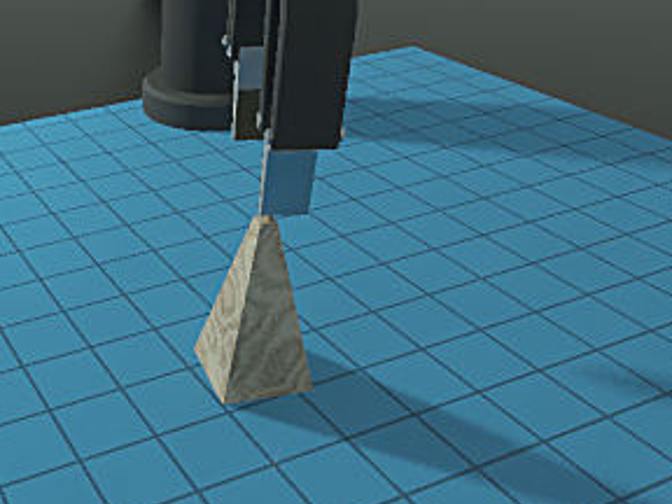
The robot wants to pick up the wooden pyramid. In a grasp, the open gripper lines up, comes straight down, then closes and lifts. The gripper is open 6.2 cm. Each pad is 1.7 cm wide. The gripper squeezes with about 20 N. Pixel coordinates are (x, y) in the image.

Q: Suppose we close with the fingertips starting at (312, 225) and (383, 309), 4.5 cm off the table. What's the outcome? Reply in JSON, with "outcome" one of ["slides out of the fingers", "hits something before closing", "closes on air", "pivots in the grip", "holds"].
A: {"outcome": "closes on air"}
